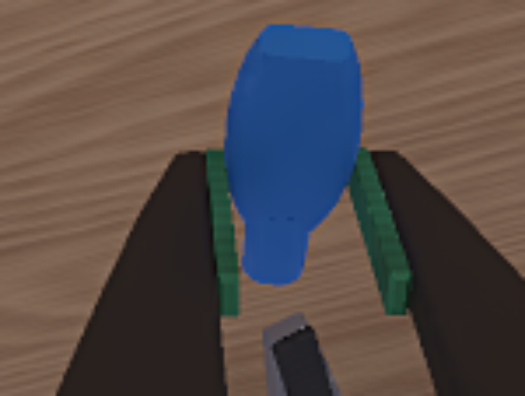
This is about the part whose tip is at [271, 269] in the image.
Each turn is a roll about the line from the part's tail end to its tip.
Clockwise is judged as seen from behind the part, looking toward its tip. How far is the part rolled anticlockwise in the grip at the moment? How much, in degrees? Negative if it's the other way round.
-7
